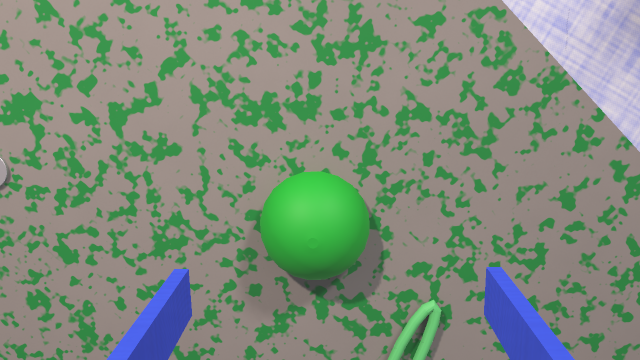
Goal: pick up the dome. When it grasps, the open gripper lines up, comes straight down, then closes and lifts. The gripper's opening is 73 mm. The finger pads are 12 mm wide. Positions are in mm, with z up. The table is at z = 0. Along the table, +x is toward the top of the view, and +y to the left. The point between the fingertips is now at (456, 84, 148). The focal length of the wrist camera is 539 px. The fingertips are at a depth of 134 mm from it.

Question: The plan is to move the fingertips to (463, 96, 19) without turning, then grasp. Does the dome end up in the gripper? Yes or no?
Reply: No
